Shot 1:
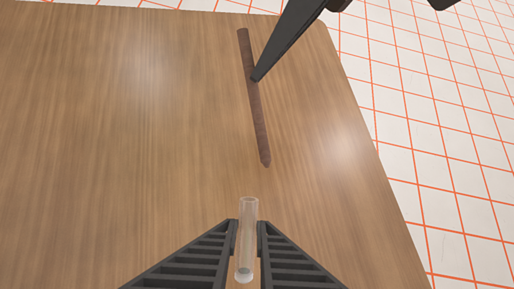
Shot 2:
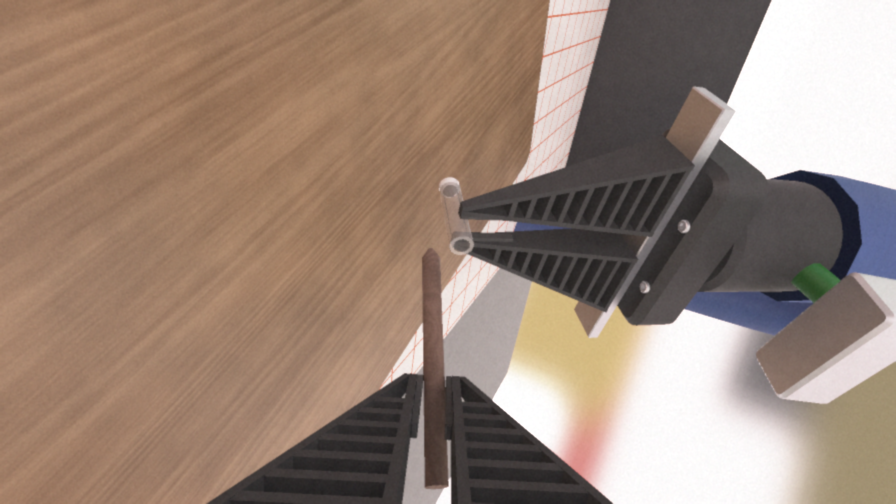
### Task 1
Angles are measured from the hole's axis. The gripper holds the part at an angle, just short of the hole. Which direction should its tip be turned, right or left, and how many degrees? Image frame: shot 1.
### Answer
Left, 14 degrees
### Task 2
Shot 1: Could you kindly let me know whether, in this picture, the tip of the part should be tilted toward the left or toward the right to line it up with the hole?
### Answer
The tip should be tilted toward the left.
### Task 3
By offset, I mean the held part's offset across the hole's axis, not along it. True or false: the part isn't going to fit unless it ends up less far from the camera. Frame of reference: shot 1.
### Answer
True
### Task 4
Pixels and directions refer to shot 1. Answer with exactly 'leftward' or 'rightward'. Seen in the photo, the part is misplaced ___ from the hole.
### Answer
rightward
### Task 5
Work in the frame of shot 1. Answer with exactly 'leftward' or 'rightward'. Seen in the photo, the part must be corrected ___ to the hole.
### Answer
leftward
